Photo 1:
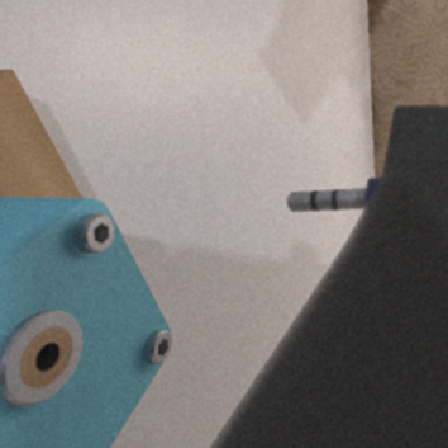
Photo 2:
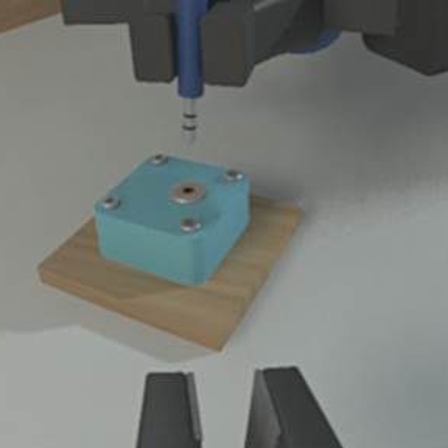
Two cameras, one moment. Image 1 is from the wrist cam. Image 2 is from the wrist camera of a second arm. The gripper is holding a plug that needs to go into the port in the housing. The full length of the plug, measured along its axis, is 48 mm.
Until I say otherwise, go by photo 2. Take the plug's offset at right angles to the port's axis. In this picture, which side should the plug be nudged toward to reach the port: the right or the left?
It should be nudged toward the left.
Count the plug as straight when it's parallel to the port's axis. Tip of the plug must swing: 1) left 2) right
2
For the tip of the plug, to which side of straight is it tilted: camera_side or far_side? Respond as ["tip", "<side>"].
["tip", "far_side"]
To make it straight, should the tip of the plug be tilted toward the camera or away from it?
The tip should be tilted 2° toward the camera.
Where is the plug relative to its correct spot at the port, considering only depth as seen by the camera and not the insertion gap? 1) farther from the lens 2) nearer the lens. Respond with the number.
2
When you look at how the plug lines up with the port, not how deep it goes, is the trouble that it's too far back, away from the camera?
No
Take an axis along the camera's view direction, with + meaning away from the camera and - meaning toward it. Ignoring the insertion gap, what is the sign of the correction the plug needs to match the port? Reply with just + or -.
+
